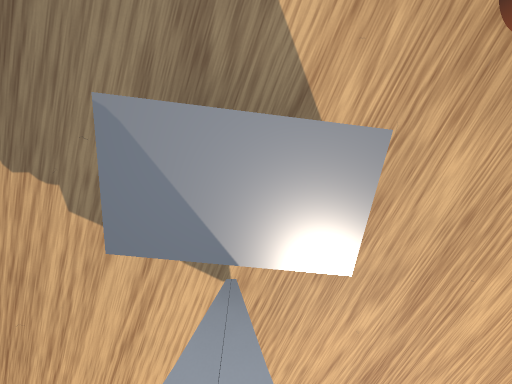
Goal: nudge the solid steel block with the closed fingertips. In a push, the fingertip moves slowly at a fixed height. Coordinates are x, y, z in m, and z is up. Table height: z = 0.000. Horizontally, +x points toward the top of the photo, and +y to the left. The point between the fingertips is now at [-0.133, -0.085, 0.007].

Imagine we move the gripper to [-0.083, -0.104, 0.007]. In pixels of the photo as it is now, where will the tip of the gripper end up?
[270, 194]

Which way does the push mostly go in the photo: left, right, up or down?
up

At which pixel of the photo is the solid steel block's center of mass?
[243, 175]

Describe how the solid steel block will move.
It slides, and turns counterclockwise by about 20° (seen from above).
